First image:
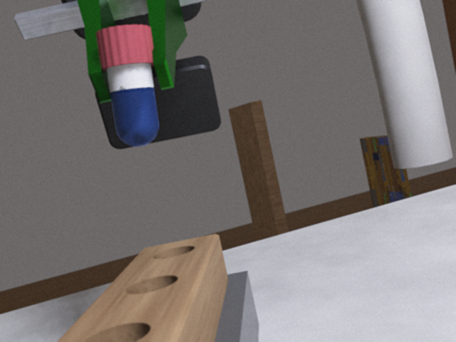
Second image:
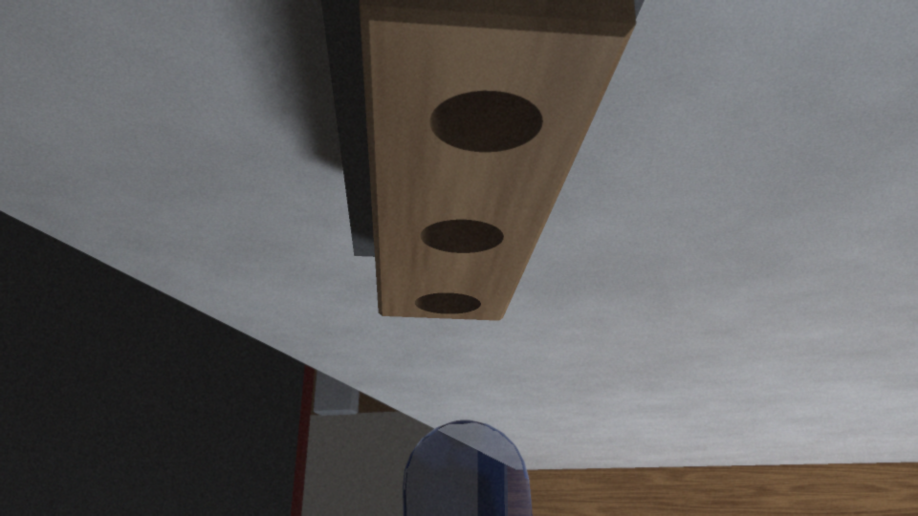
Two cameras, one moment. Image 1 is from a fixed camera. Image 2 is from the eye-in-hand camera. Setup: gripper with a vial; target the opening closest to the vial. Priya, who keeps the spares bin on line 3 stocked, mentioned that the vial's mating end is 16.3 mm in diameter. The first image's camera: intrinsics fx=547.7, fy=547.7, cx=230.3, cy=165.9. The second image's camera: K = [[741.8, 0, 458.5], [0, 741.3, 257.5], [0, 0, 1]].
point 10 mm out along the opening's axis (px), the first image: [168, 227]
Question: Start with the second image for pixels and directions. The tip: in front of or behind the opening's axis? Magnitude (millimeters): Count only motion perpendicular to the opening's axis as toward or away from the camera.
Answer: behind, 4.6 mm
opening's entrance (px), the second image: [486, 123]
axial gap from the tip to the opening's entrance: 43.4 mm
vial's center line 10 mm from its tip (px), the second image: [466, 501]
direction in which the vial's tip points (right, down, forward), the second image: [-0.06, -0.92, 0.38]
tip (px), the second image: [461, 422]
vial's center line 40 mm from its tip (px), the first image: [124, 40]
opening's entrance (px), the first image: [173, 252]
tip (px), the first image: [140, 146]
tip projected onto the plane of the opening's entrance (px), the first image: [165, 256]
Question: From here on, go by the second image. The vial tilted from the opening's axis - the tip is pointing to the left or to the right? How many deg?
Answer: left, 5°
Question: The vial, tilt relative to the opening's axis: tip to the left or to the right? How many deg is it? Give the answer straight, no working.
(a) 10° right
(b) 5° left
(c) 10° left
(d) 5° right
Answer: b
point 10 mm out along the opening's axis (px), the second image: [486, 183]
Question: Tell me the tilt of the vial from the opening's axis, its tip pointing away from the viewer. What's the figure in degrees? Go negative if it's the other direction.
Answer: 0
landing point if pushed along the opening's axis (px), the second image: [465, 139]
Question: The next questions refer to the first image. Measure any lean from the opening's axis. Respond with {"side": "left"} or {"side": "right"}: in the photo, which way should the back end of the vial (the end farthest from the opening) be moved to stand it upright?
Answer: {"side": "left"}
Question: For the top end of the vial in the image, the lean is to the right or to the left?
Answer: right
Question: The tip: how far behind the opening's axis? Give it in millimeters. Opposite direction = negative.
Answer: -4.2
